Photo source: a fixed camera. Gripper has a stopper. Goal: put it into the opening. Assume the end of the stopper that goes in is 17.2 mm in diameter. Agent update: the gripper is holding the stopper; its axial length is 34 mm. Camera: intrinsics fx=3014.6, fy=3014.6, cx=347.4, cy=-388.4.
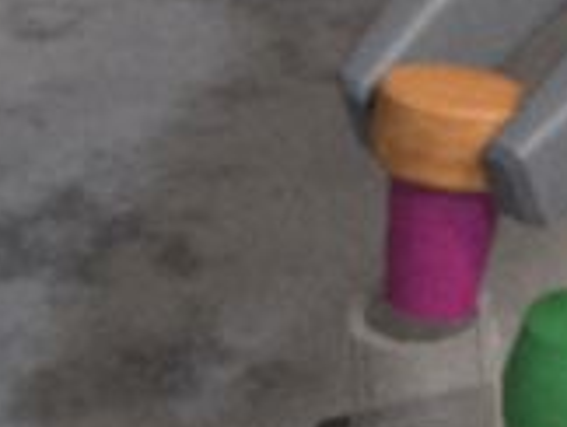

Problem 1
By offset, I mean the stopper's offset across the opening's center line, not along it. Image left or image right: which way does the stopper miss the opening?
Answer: Image right
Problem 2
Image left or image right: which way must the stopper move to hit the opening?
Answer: Image left
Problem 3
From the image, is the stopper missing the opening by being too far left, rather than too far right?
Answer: No
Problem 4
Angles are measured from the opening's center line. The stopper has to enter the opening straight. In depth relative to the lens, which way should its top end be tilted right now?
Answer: Toward the lens
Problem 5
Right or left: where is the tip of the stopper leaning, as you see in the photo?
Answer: left
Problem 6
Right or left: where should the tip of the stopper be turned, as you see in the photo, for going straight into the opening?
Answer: right
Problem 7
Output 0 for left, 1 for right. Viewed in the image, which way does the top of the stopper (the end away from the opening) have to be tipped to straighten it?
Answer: 0
